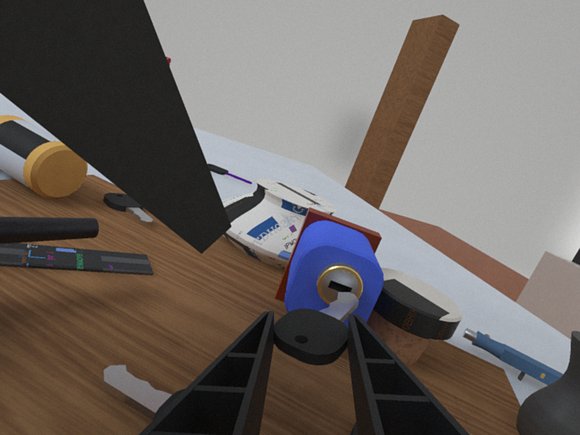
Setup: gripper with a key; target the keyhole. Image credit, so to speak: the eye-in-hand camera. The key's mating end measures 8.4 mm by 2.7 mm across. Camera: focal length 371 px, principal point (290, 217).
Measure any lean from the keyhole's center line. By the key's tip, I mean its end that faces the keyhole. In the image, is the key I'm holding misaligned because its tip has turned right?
Yes

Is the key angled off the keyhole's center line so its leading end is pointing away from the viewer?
Yes

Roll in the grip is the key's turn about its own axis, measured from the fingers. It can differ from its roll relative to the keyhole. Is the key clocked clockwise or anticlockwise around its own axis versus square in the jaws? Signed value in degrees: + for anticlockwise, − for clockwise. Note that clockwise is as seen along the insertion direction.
-7

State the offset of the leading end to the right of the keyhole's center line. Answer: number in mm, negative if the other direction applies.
+3.6

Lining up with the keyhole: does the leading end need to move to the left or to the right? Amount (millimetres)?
Left, 3.6 mm

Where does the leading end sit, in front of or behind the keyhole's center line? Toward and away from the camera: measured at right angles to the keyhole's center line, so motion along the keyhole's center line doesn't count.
Behind

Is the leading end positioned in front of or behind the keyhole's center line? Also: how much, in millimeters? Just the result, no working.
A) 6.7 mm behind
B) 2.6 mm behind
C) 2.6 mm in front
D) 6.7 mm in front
B

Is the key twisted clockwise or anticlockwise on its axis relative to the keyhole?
Anticlockwise

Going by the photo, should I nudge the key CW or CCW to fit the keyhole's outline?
Nudge it 13° CW.
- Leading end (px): (351, 296)
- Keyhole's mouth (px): (340, 287)
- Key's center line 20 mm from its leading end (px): (327, 319)
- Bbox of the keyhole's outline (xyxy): [327, 280, 352, 295]
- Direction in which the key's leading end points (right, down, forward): [0.53, -0.21, 0.82]
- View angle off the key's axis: 33°
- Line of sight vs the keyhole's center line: 25°
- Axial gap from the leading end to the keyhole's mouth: 3.5 mm
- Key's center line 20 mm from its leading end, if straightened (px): (356, 323)
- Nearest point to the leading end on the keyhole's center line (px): (340, 291)
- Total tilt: 28°
